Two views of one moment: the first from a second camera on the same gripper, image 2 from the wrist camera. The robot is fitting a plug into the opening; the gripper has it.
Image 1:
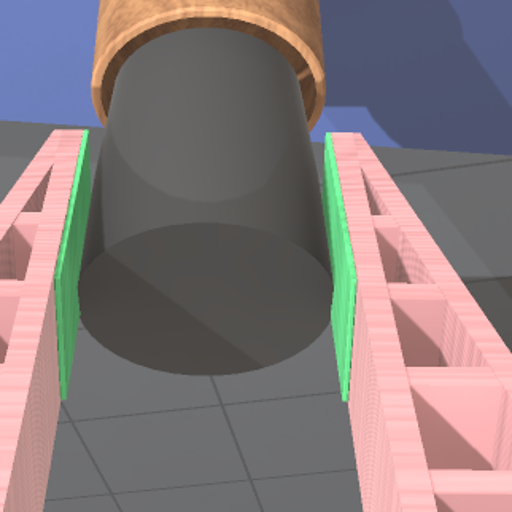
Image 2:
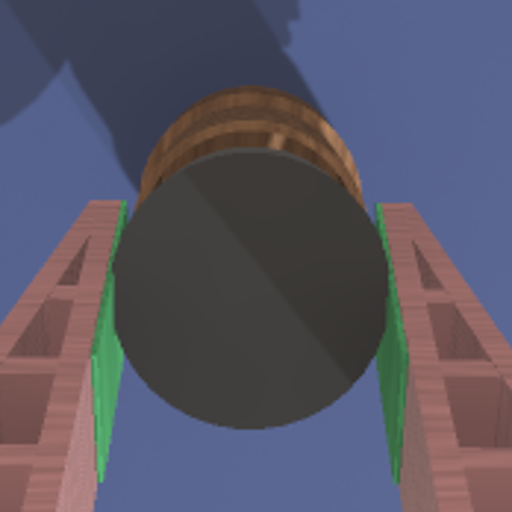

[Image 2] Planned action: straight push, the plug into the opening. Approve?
Yes. It's lined up and straight, so push it straight in.
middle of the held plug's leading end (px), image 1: [207, 97]
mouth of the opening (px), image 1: [208, 97]
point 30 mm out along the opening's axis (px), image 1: [207, 263]
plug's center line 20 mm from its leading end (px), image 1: [206, 203]
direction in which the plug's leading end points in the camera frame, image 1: [-0.01, -0.72, 0.70]
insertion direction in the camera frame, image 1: [0.00, -0.72, 0.70]
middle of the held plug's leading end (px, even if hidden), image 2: [251, 241]
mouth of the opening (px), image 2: [250, 239]
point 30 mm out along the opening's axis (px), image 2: [249, 279]
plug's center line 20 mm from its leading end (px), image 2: [251, 267]
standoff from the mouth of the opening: 0.2 mm
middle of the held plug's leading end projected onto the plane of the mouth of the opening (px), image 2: [251, 241]
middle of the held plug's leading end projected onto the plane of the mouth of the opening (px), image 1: [207, 96]
